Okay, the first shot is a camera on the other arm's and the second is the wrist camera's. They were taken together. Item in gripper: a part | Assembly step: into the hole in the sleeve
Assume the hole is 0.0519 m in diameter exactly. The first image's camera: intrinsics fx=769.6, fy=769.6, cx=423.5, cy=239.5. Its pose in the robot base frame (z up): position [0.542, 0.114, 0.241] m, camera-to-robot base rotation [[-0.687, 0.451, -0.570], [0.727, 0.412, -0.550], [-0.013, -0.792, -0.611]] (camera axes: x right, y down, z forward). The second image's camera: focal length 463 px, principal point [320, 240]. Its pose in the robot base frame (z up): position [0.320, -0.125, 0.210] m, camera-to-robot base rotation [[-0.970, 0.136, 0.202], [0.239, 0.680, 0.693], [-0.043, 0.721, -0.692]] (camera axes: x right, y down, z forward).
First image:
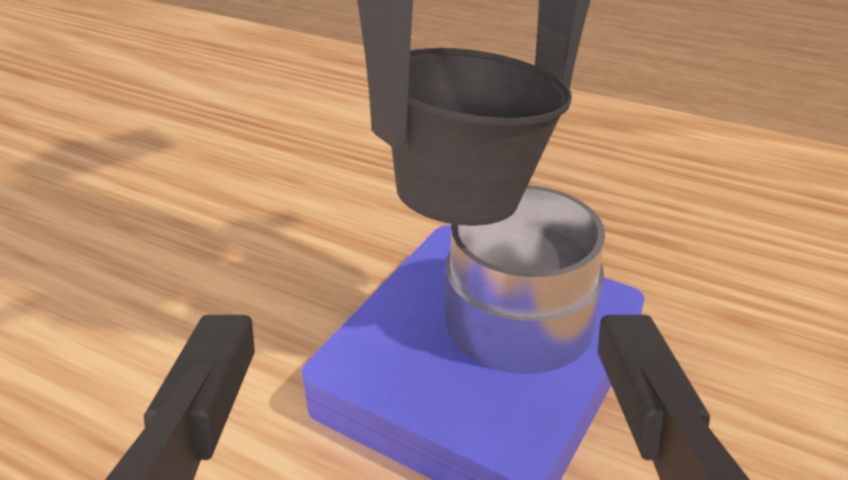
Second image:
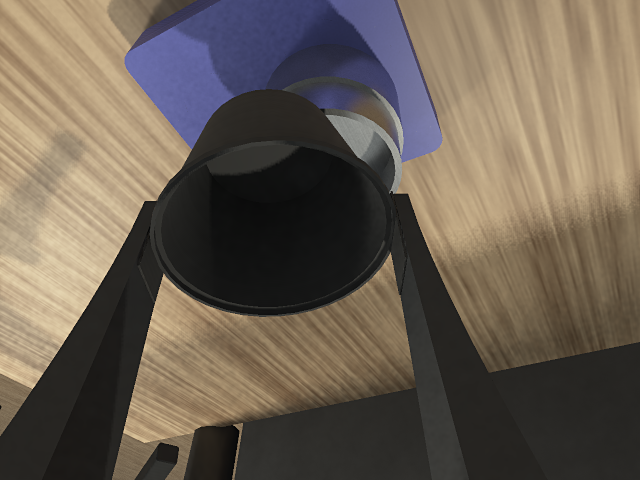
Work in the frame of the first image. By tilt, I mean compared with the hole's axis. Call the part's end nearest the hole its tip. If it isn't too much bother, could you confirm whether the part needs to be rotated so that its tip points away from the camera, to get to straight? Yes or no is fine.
Yes
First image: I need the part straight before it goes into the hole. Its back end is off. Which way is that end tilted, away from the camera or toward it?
Away from the camera.
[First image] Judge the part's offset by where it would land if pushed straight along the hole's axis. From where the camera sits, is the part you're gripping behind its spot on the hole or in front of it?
Behind
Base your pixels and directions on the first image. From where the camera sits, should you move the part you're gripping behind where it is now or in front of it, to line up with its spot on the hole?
In front
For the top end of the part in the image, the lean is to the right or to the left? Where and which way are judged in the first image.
right
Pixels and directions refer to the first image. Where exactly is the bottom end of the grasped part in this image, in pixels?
[457, 194]
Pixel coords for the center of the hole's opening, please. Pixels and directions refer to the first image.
[527, 227]
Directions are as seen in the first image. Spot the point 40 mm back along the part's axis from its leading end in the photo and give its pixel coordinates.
[473, 91]
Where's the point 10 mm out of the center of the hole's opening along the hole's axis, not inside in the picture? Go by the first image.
[529, 205]
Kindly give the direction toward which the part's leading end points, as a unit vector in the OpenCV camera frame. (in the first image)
[-0.12, 0.85, 0.52]
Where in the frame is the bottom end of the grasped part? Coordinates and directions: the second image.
[269, 151]
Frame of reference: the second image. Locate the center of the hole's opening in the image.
[327, 174]
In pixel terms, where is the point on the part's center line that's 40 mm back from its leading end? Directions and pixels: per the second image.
[276, 233]
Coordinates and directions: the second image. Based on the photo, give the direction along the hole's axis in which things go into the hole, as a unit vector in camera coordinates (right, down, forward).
[0.04, -0.72, 0.69]
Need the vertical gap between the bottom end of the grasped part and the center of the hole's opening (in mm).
11.9 mm
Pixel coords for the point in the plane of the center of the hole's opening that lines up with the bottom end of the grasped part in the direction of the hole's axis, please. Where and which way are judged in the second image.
[273, 132]
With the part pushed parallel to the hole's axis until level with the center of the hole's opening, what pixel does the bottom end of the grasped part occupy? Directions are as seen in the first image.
[456, 220]
